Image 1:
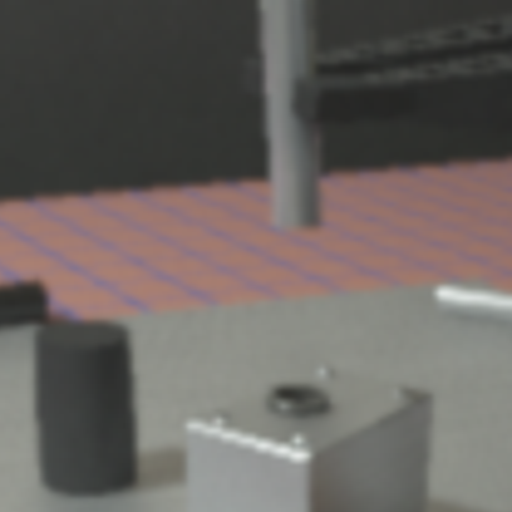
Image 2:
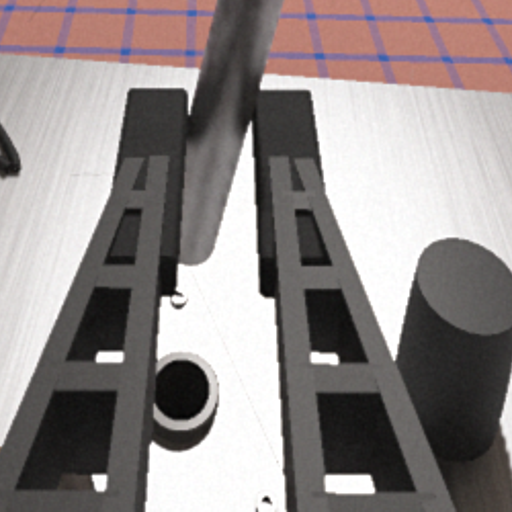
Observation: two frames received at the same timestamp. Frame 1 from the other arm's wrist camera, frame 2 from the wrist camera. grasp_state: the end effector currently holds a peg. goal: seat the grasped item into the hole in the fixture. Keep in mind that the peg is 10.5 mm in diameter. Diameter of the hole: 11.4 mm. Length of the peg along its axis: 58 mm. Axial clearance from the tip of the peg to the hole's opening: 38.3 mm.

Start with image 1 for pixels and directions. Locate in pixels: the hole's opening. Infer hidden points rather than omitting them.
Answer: x=297, y=394
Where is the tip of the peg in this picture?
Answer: x=298, y=227
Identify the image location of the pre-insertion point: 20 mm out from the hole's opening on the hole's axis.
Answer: x=299, y=309
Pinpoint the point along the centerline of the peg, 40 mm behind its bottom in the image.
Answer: x=288, y=31
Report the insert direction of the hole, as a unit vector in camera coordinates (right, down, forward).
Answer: [-0.05, 0.90, 0.44]
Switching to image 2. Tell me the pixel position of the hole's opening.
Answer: x=181, y=389
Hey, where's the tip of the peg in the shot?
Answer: x=187, y=239
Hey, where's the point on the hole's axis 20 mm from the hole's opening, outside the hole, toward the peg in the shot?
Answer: x=184, y=316
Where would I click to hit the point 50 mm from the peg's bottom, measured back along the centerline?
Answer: x=246, y=14
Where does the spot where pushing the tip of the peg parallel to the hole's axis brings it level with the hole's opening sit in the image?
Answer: x=180, y=384
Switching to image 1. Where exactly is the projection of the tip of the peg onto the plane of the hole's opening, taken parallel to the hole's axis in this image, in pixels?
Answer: x=295, y=394
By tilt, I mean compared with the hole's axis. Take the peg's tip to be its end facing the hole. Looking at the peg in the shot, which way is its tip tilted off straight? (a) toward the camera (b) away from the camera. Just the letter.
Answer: a
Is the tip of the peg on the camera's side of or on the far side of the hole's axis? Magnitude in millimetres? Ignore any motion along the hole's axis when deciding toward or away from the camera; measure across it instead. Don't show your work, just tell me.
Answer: camera's side, 0.6 mm
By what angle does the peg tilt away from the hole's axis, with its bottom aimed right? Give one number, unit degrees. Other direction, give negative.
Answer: 4
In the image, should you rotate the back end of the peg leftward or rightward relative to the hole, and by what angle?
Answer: Rightward, 4°
